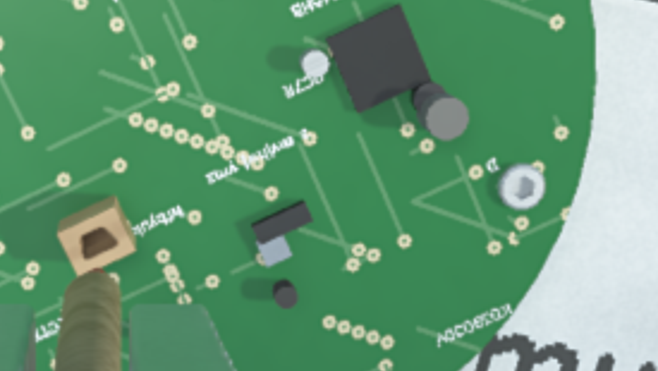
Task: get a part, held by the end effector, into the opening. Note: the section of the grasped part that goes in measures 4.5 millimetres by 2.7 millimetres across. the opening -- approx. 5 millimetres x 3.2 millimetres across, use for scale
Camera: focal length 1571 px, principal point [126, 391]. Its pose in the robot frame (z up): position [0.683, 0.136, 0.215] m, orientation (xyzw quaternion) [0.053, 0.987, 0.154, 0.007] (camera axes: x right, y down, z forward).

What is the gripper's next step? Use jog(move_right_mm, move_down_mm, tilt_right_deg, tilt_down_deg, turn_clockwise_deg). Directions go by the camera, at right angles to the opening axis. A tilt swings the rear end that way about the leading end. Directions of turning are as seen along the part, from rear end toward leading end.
jog(0.0, 0.1, 0, 0, 0)
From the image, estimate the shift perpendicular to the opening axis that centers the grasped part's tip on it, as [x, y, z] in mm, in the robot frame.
[0.0, 0.1, 0.0]
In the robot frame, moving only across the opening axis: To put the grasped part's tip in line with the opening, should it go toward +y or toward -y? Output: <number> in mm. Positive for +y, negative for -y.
0.1
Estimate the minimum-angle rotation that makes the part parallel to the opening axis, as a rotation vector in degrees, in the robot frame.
[0, 0, 0]
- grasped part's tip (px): [93, 281]
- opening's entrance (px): [96, 242]
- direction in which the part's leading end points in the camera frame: [-0.01, -0.30, 0.95]
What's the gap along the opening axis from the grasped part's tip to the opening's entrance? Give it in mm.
Can't tell exactly from nearly end-on: roughly 8 to 30 mm. A look from the side would settle it.
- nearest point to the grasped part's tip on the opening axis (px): [93, 282]
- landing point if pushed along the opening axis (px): [96, 241]
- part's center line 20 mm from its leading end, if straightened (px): [89, 326]
